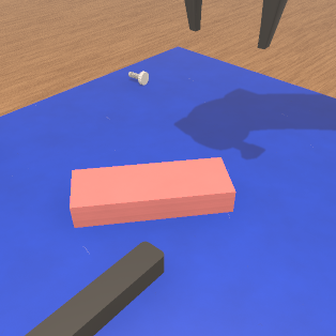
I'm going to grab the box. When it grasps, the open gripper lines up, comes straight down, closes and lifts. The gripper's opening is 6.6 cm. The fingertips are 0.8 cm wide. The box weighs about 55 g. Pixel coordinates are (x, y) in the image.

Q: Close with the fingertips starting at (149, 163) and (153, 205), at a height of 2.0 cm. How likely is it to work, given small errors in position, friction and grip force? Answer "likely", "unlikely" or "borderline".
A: borderline
